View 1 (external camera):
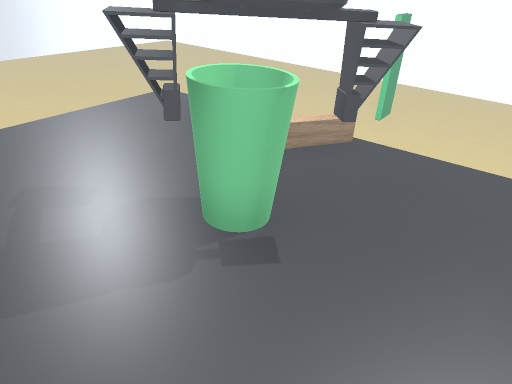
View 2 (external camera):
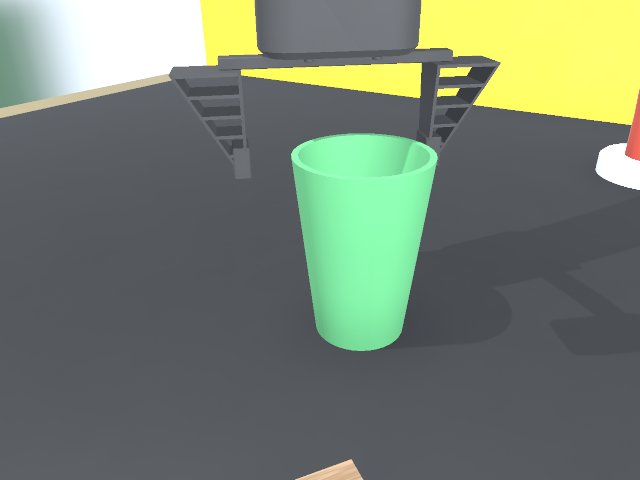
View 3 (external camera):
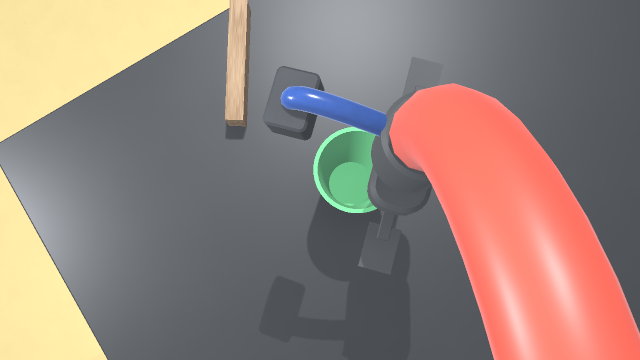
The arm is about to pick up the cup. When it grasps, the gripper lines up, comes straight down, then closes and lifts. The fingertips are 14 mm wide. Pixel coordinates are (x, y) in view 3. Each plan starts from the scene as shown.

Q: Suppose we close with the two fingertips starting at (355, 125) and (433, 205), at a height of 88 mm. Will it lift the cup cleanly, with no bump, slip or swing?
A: No.

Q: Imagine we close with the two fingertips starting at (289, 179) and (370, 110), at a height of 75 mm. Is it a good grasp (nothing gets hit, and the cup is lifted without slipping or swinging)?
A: No

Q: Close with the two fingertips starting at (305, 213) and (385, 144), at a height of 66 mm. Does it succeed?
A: Yes

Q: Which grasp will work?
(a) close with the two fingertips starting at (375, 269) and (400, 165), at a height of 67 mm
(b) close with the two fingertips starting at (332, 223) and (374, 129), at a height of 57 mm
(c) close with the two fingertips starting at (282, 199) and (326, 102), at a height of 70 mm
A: (b)

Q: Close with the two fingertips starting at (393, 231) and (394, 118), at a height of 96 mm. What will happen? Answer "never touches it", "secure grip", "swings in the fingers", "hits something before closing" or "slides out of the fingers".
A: slides out of the fingers

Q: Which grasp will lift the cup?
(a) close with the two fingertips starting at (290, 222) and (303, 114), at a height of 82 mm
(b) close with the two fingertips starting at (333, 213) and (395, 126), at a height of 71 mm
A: (b)

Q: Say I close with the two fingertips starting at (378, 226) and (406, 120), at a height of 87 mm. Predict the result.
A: It slips out as the fingers close.

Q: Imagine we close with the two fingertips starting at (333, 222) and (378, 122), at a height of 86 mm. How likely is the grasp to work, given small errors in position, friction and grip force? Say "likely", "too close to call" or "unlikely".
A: likely
